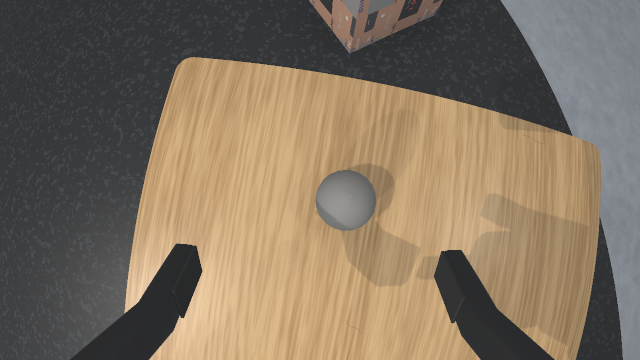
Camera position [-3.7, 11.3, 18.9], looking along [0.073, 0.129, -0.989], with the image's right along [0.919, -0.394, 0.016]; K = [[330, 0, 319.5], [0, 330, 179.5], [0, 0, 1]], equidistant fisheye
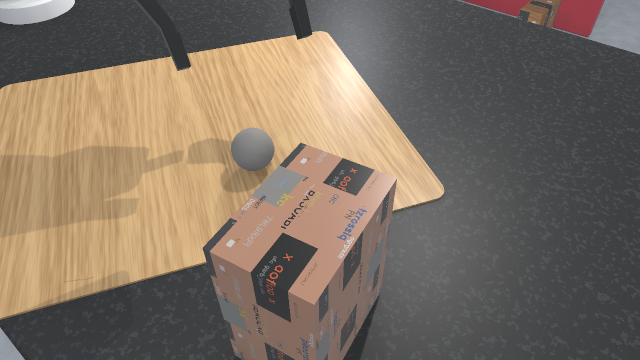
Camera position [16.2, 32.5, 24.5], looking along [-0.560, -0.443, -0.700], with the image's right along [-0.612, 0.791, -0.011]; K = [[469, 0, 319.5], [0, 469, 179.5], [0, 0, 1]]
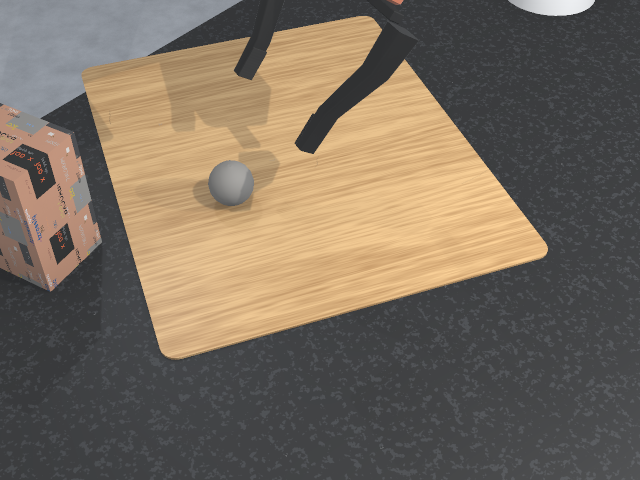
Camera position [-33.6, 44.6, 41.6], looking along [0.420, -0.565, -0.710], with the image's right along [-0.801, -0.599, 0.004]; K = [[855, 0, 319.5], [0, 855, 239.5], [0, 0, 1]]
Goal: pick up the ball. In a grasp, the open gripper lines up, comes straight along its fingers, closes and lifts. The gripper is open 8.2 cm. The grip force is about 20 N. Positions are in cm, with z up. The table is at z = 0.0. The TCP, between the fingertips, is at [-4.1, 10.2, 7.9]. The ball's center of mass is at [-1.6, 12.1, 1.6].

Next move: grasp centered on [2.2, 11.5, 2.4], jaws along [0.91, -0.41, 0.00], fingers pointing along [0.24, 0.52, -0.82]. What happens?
A finger hits the ball on the way in.
